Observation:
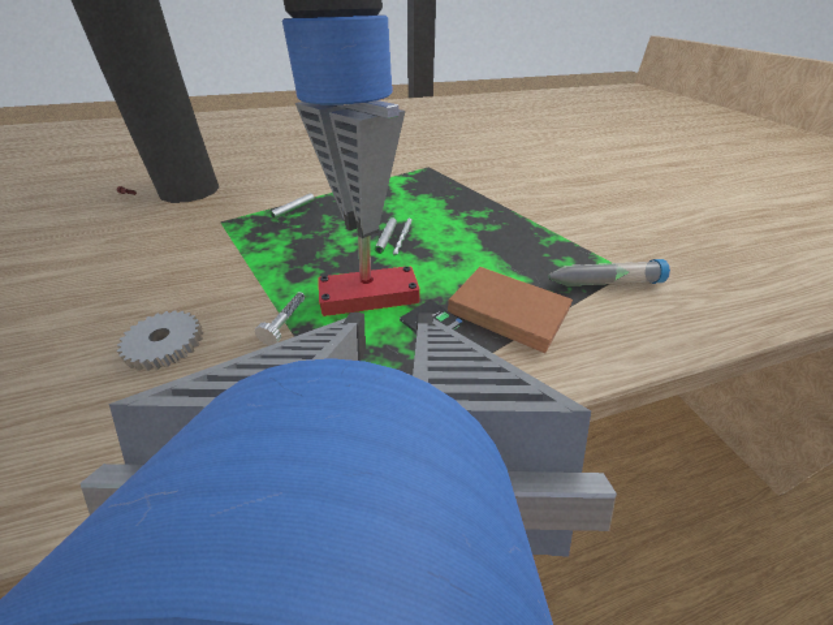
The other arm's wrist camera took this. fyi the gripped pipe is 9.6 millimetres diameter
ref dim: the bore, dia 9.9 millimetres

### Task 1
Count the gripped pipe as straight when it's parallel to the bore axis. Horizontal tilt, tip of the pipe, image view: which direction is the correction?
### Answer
Right
